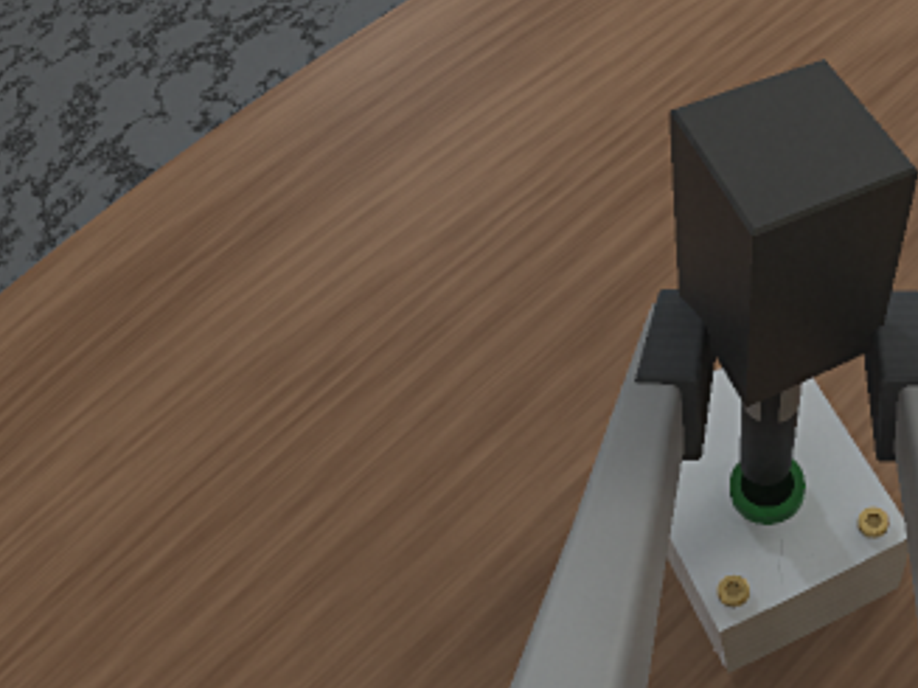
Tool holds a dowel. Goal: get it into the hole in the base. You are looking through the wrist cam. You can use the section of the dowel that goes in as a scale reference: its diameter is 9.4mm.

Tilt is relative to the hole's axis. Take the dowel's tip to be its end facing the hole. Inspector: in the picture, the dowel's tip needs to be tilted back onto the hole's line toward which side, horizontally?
Right
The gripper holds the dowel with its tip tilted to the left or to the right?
The tip is tilted to the left.
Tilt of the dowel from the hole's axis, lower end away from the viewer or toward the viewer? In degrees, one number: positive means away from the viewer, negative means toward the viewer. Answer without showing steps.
1
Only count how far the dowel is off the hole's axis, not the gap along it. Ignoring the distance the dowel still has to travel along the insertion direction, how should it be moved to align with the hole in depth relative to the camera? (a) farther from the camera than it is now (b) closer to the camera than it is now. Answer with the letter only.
b
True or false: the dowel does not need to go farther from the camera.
True
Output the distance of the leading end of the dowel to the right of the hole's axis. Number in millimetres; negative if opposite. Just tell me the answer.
-0.2
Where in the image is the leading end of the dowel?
(765, 462)
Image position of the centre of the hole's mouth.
(767, 483)
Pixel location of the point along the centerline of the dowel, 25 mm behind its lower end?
(771, 394)
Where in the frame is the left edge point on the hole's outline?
(740, 483)
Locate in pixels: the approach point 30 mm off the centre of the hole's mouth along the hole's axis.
(764, 400)
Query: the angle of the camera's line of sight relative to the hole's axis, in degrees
26
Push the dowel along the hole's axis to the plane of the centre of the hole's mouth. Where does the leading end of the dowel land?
(765, 468)
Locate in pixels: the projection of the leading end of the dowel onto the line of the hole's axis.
(767, 476)
